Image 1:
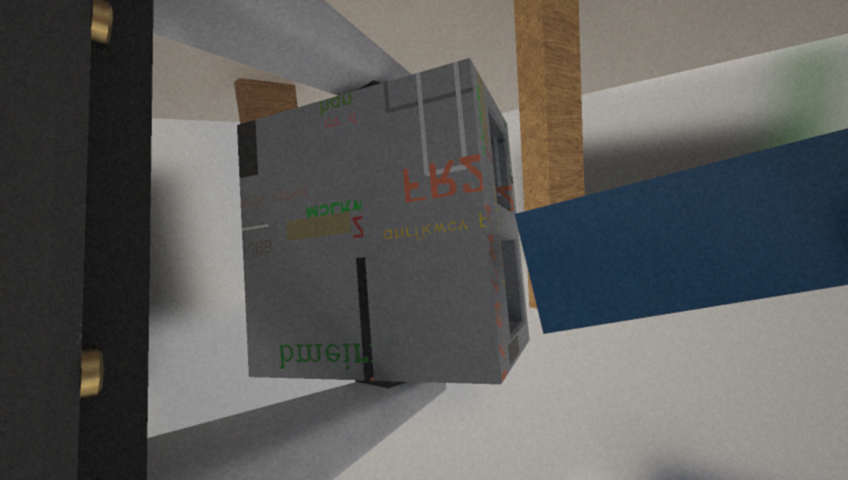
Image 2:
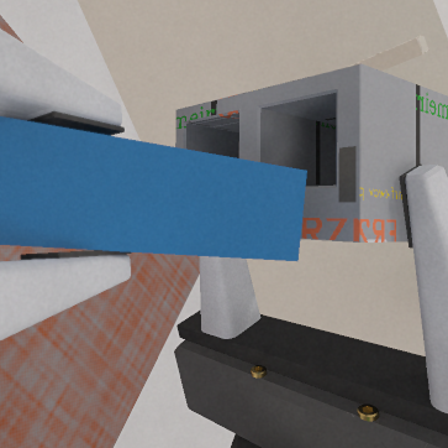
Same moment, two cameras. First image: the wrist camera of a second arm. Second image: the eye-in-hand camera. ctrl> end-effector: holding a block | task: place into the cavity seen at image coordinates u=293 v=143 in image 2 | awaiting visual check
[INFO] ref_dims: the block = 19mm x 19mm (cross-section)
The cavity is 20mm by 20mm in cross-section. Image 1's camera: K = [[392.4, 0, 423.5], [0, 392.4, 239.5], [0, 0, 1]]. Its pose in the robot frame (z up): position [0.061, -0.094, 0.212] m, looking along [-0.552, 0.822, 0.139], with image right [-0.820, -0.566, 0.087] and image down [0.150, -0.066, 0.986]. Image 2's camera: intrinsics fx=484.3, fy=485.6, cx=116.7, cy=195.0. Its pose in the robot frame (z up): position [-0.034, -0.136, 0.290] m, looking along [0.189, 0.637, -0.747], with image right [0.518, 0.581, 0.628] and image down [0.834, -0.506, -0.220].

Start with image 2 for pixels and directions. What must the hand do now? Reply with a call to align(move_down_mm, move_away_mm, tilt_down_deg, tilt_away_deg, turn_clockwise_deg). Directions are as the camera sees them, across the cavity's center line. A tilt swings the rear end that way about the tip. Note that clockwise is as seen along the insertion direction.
align(-16.3, 0.3, 2, -8, -4)
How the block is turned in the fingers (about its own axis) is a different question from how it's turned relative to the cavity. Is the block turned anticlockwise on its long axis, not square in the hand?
No
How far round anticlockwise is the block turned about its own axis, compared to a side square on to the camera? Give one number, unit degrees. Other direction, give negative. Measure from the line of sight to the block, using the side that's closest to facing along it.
1.1
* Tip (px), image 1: (532, 274)
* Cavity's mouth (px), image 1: (514, 282)
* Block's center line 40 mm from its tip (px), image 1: (807, 217)
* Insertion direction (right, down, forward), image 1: [-0.92, 0.11, 0.37]
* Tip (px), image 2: (269, 213)
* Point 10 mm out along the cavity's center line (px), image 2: (266, 138)
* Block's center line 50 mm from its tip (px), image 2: (61, 189)
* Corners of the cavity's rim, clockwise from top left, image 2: (259, 107), (334, 92), (334, 185), (258, 188)
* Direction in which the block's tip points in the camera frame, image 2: [0.89, 0.10, 0.45]
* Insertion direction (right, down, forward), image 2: [0.82, 0.04, 0.57]
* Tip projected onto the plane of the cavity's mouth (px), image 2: (286, 213)
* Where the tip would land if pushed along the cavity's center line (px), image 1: (498, 276)
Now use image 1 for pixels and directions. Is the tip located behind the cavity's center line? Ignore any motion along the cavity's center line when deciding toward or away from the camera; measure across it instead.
No
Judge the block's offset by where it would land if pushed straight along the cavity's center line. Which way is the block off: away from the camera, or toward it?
toward
